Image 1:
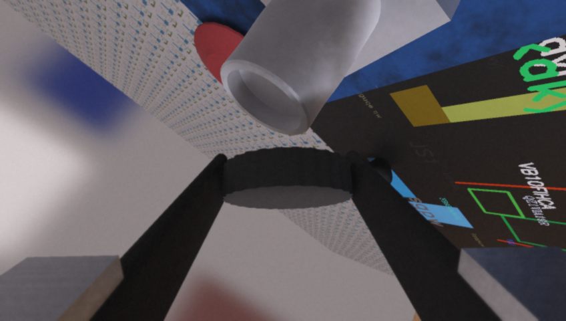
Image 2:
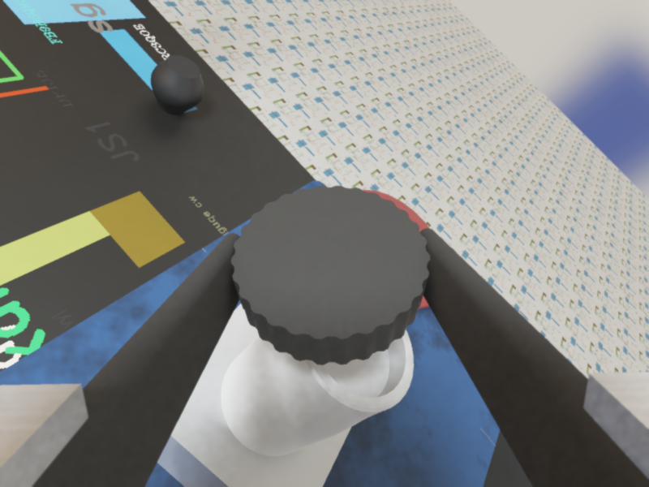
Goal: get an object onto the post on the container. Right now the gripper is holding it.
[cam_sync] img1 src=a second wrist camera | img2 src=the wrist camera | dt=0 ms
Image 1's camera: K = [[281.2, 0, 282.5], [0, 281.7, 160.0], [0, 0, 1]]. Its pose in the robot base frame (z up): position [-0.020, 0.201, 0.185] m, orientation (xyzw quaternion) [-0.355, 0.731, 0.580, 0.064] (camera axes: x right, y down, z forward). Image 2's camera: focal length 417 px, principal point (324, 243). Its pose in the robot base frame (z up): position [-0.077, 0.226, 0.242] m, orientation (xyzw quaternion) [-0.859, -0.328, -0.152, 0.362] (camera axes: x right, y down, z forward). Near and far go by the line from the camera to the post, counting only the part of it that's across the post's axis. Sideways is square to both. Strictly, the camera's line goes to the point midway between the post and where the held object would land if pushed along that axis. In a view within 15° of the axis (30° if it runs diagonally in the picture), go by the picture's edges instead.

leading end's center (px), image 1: (286, 168)
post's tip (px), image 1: (263, 103)
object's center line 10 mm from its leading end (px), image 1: (287, 189)
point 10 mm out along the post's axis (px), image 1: (252, 118)
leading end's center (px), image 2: (330, 280)
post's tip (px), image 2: (361, 339)
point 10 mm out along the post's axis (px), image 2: (377, 329)
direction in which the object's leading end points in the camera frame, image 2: [0.03, 0.66, 0.75]
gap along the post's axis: 21.5 mm
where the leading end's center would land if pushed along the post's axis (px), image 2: (299, 308)
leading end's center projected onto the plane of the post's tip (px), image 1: (308, 132)
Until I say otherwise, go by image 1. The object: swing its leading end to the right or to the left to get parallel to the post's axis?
right
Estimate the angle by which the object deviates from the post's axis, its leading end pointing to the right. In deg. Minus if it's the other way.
-31
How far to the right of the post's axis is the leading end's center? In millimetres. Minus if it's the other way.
26.3
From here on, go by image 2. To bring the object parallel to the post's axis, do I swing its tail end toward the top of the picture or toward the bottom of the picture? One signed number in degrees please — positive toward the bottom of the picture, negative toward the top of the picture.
24
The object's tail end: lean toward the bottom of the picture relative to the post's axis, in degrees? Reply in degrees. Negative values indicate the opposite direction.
-24
